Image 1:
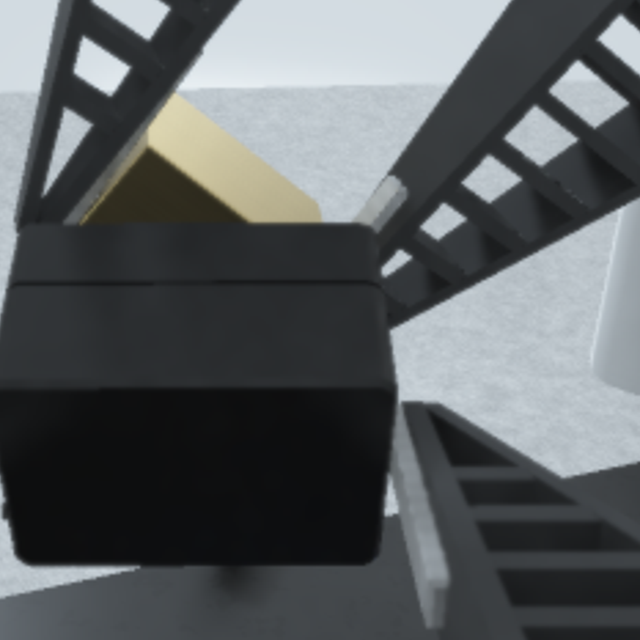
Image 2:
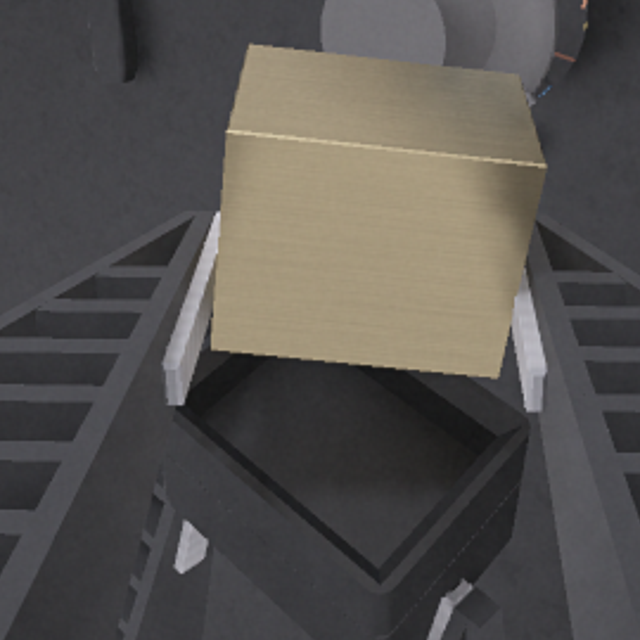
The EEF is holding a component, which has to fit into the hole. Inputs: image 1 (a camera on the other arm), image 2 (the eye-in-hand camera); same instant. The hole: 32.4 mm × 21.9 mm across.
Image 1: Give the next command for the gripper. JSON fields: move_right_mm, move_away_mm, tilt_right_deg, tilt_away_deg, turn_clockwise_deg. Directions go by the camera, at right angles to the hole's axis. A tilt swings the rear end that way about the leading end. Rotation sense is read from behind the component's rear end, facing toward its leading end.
{"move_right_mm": 0.8, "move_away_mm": -4.8, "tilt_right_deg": 2, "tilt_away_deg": -13, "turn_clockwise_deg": 40}
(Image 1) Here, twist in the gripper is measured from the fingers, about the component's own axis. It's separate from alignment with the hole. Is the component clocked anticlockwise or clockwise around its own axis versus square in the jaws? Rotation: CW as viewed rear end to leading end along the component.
Anticlockwise
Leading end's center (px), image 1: (194, 275)
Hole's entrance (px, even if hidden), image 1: (199, 320)
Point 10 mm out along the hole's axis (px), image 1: (201, 264)
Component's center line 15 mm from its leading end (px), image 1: (193, 225)
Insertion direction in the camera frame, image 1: [0.01, 0.64, -0.77]
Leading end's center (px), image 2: (355, 305)
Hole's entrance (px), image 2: (335, 407)
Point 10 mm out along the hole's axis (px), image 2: (334, 354)
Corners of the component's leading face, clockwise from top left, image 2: (231, 241), (479, 267), (497, 379), (210, 351)
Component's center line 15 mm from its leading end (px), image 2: (372, 195)
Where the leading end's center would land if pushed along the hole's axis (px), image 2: (355, 378)
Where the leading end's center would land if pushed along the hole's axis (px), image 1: (191, 350)
